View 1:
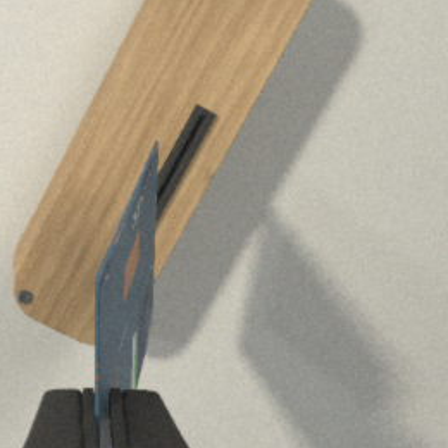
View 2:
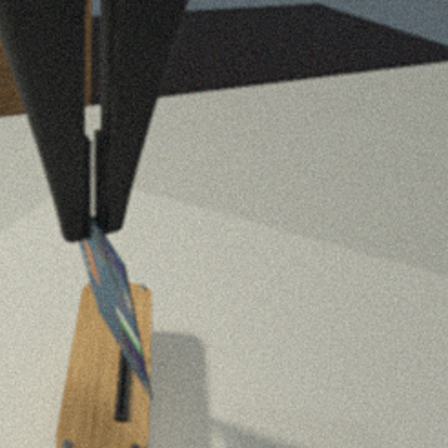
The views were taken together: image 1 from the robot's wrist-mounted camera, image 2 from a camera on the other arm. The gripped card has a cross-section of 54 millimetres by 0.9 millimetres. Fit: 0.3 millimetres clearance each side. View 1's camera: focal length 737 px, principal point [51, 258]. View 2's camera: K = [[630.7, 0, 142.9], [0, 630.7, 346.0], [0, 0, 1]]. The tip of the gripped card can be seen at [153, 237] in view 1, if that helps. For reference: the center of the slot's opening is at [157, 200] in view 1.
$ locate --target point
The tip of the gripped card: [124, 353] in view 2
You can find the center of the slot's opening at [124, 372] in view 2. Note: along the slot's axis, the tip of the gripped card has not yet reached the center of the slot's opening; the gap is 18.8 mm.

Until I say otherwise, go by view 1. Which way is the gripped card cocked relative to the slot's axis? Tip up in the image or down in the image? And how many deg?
up, 10.9°
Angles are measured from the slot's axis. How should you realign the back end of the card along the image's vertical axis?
Tilt it up
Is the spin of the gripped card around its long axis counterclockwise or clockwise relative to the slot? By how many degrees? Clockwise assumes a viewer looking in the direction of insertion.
counterclockwise, 27.8°
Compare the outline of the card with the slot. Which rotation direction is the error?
Counterclockwise
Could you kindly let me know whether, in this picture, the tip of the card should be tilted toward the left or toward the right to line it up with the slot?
The tip should be tilted toward the left.
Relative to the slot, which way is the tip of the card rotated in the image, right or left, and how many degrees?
Right, 16.6 degrees
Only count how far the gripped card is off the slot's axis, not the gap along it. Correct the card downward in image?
No
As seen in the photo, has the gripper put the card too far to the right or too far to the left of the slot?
It has put it too far to the left.
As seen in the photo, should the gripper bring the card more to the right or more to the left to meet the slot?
It should bring it more to the right.
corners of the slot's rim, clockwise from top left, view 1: [199, 118], [204, 121], [117, 278], [113, 276]
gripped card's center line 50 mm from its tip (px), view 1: [127, 323]
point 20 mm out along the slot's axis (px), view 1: [172, 210]
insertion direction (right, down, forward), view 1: [-0.05, -0.22, 0.97]
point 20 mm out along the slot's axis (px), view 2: [126, 339]
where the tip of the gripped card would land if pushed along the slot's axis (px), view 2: [122, 385]
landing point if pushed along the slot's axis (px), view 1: [142, 225]
